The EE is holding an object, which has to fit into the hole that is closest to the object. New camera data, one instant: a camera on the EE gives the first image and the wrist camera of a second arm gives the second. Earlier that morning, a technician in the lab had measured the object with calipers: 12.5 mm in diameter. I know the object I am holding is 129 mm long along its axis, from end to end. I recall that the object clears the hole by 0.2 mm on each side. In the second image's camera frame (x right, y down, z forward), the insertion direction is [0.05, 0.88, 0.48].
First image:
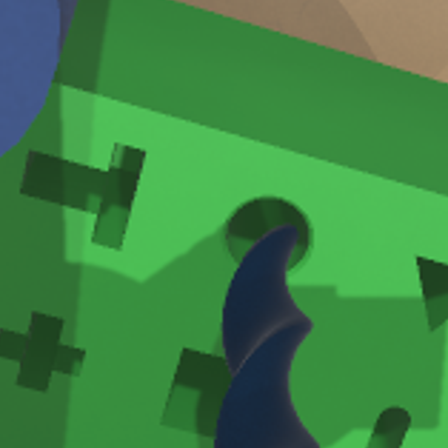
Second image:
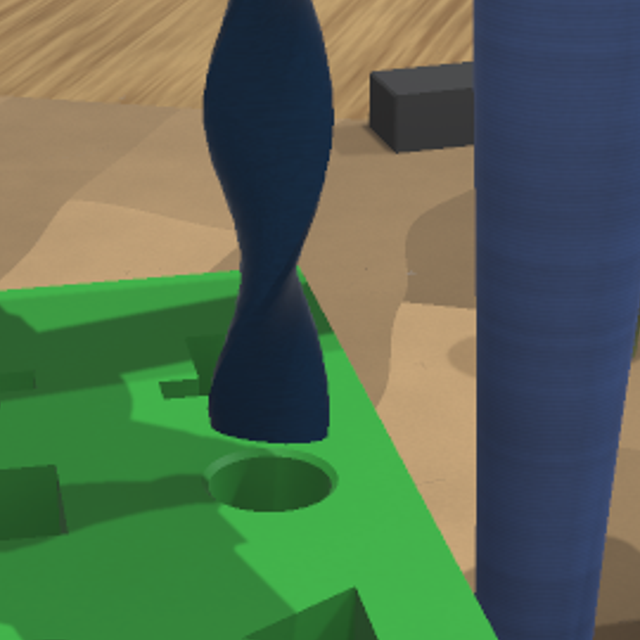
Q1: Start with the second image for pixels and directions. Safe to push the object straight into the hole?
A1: Yes. It's lined up and straight, so guide it straight in.
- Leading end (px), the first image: [267, 255]
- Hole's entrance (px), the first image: [267, 239]
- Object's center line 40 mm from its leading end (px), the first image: [267, 389]
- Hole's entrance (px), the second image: [269, 479]
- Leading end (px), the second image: [268, 430]
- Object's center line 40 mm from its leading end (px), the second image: [267, 47]
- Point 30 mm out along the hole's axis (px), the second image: [268, 207]
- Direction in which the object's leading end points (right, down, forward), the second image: [0.05, 0.88, 0.48]
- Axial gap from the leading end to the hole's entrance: 6 mm
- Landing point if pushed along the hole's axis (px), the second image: [269, 478]
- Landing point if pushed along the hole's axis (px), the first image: [267, 239]
